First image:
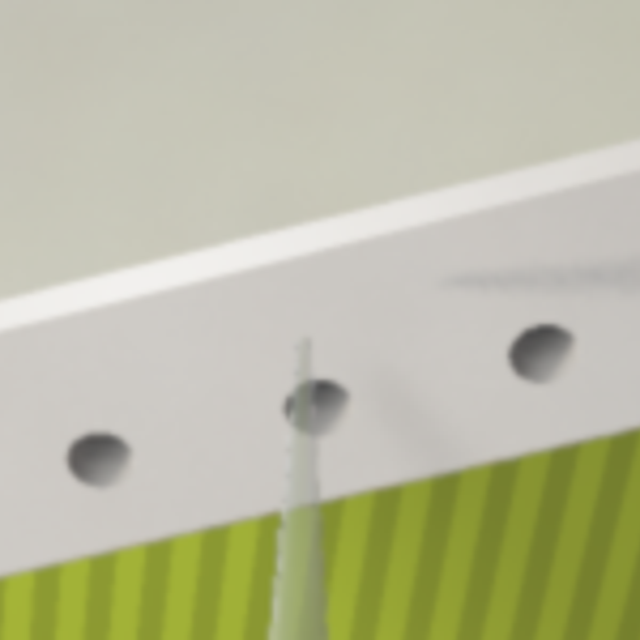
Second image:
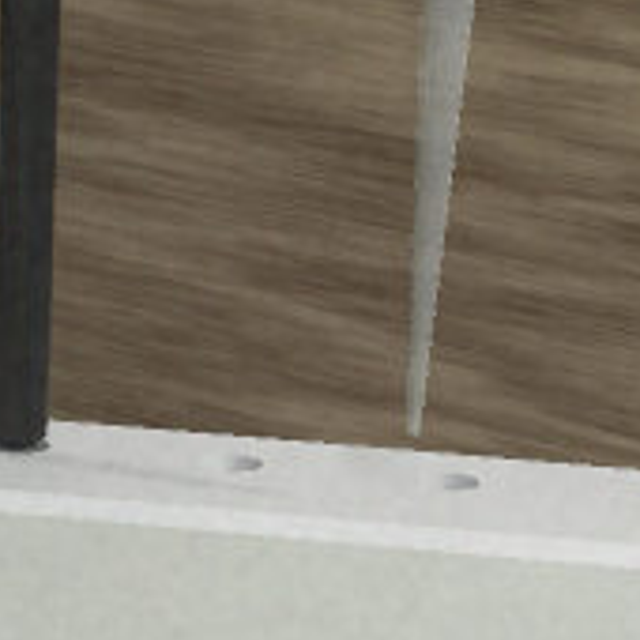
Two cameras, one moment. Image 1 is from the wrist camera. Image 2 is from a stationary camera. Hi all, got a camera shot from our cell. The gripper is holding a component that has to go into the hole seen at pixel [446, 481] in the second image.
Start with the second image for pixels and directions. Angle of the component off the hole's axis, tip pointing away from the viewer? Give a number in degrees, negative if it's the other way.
0

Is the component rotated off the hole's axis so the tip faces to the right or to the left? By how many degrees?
left, 1°

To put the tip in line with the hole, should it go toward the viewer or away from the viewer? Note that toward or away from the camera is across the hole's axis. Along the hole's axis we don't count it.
away

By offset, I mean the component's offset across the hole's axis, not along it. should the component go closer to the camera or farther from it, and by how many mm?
farther from the camera, 12 mm
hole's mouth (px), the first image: (319, 408)
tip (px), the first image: (304, 341)
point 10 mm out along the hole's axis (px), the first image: (321, 482)
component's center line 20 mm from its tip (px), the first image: (301, 501)
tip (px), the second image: (412, 433)
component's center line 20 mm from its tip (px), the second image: (430, 208)
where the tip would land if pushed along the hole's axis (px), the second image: (408, 515)
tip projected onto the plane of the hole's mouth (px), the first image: (302, 287)

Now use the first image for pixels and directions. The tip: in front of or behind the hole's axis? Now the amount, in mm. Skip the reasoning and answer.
in front, 12 mm

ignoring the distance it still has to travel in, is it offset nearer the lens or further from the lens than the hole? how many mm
nearer the lens, 12 mm
